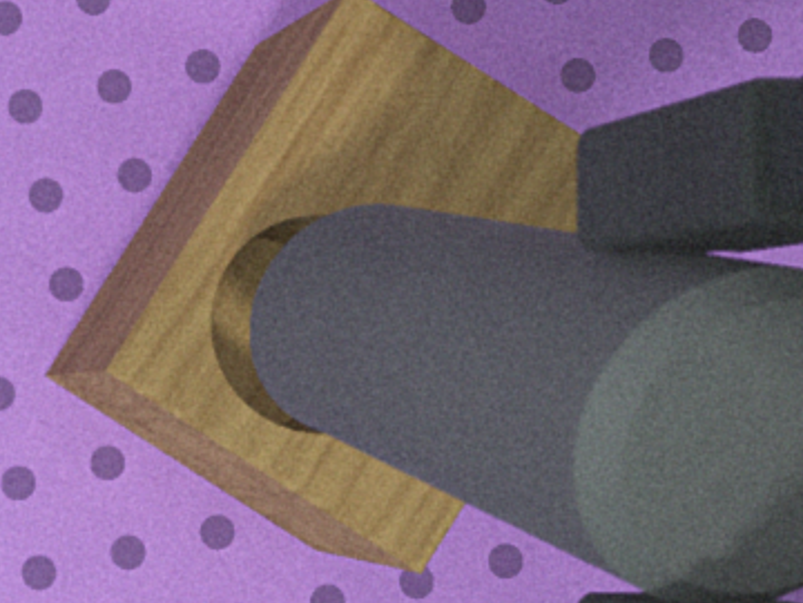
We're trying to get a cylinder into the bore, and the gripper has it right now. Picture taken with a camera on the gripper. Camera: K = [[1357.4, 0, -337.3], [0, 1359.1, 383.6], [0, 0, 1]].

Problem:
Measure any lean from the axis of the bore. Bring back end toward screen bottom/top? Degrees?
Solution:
Toward screen top, 14°

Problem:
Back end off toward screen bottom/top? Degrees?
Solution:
Toward screen bottom, 14°

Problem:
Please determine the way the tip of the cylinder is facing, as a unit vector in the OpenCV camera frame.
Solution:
[-0.03, -0.22, 0.98]

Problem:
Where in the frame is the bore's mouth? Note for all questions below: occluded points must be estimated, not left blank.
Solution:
[320, 324]

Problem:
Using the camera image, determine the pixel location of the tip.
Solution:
[355, 317]

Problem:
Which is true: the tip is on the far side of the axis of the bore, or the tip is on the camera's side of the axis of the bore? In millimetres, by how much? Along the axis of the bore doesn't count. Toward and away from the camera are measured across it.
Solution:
1 mm to the camera's side

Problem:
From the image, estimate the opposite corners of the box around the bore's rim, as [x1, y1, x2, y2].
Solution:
[211, 214, 429, 433]

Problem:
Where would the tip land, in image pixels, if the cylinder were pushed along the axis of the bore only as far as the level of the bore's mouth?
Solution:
[312, 323]
